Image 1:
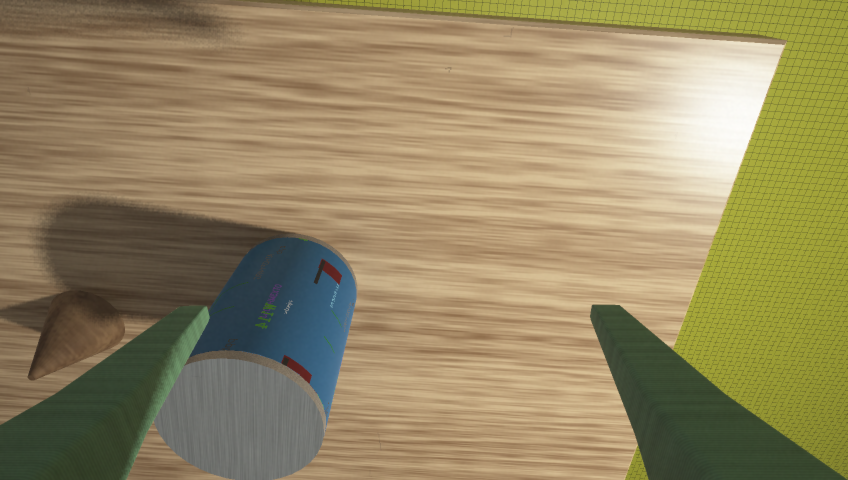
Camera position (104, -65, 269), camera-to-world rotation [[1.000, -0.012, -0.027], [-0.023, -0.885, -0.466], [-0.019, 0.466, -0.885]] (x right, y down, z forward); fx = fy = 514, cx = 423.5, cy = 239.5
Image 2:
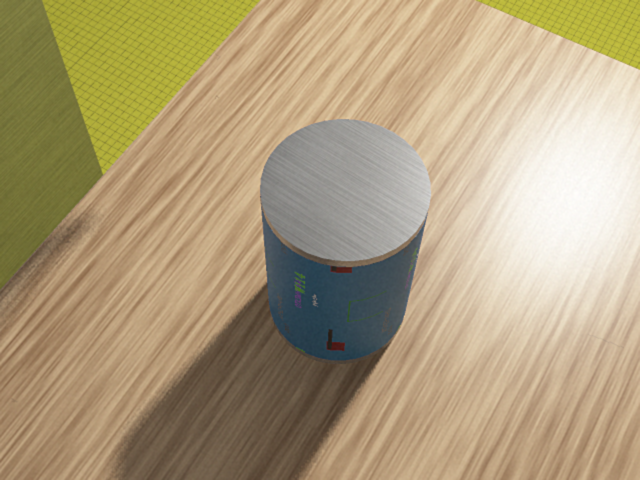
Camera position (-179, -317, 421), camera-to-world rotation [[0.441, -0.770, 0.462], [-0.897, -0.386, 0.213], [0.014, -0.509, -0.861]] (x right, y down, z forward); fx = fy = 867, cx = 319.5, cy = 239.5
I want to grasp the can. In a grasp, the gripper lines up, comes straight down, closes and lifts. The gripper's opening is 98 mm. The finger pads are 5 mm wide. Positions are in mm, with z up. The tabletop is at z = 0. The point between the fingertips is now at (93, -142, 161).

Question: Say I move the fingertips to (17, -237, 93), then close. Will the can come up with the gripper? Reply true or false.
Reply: true

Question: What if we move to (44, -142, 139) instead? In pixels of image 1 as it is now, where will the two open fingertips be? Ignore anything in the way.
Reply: (73, 271) and (402, 269)

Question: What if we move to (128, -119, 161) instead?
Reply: (333, 232) and (755, 230)
